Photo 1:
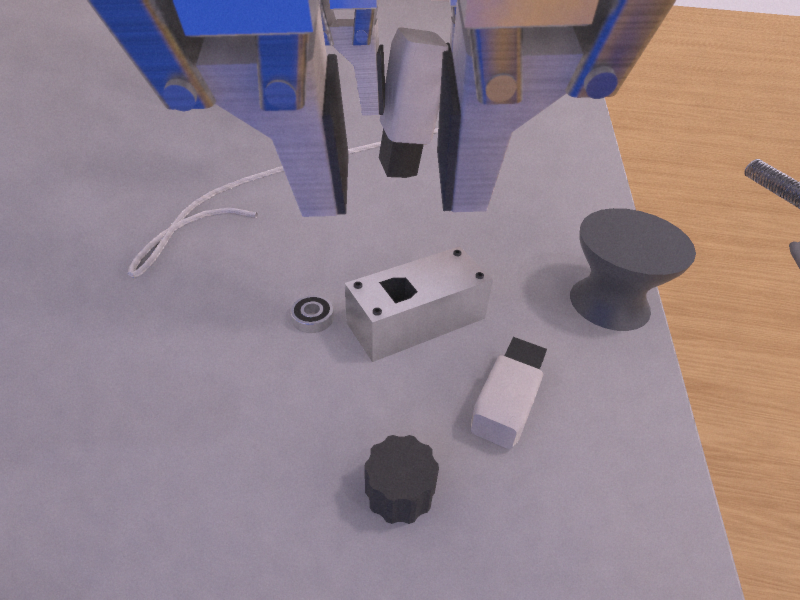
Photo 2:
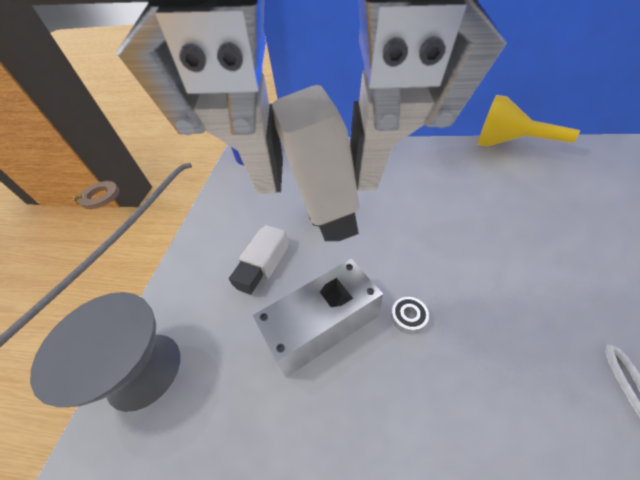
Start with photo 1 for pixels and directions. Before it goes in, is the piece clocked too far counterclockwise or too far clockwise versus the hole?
clockwise
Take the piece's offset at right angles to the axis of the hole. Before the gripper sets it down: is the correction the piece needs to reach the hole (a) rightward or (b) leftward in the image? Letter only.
a
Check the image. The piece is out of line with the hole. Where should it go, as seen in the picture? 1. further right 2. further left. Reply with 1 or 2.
1
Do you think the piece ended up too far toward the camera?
No
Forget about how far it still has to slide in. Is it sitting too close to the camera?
No
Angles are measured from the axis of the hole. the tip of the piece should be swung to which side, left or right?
right
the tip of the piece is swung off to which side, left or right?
left
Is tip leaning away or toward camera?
toward
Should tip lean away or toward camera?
away
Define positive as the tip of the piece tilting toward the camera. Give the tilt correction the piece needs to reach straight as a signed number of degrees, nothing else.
-3.6
